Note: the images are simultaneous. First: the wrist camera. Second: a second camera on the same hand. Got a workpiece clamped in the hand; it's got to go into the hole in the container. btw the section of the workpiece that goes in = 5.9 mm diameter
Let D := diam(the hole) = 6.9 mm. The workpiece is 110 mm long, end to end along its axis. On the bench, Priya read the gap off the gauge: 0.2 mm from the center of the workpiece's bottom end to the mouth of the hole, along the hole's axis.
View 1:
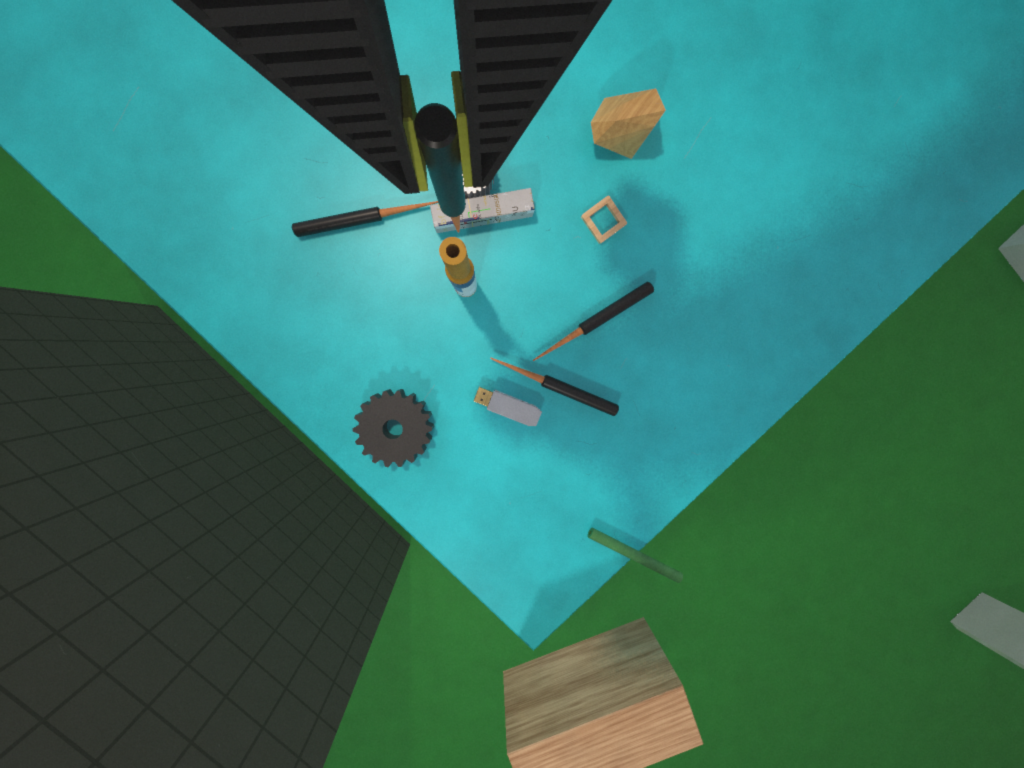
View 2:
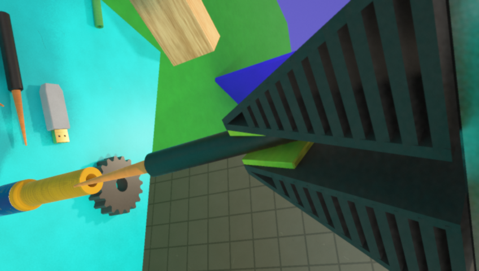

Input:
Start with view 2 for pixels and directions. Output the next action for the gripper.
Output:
Shift the workpiece 1 mm up in the image and 10 mm away from the camera. Then guide it straight in.
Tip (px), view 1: (458, 231)
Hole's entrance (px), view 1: (452, 250)
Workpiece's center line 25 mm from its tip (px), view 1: (455, 217)
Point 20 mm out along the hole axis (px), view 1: (449, 240)
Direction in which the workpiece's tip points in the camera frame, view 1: [-0.08, -0.13, 0.99]
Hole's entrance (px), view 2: (91, 180)
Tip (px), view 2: (74, 186)
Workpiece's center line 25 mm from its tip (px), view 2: (114, 175)
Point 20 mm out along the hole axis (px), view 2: (121, 173)
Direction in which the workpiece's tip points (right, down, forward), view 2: [-0.90, 0.25, 0.35]
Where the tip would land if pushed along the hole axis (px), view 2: (74, 186)
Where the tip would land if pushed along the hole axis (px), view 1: (458, 231)
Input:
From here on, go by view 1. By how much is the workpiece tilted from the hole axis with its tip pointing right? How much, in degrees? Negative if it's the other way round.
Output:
-1
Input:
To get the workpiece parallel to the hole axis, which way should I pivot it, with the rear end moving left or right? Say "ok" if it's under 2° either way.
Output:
ok
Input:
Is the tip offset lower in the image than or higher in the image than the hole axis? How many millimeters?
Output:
9 mm higher
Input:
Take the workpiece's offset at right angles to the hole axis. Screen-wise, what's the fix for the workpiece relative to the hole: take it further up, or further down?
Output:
Take it further down on the screen.
